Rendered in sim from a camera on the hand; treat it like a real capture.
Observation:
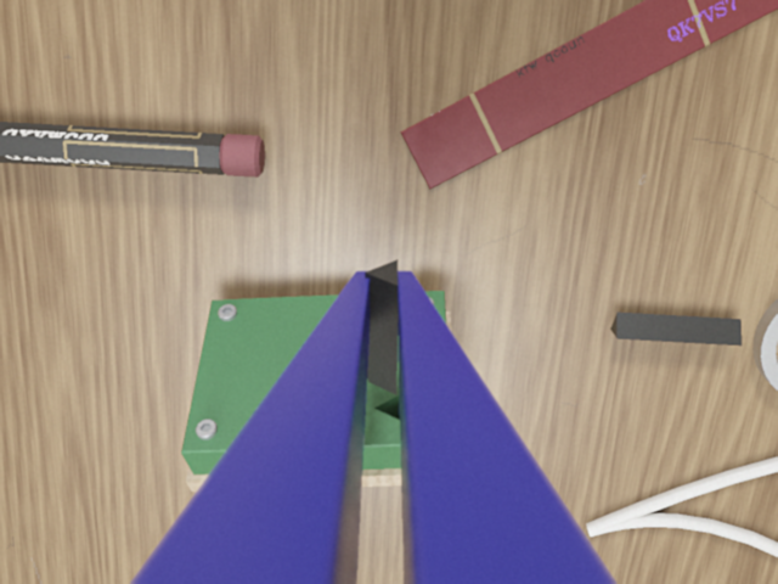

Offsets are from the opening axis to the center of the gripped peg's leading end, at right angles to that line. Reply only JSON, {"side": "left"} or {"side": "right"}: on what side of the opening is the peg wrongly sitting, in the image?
{"side": "left"}
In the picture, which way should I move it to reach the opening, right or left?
right
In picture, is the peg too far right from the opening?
No
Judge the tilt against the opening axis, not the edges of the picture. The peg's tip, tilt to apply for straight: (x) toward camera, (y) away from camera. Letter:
y
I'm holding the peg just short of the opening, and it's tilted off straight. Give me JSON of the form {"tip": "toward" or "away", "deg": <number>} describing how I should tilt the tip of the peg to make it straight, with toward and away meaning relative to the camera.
{"tip": "away", "deg": 5}
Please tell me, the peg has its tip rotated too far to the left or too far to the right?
Too far to the left.
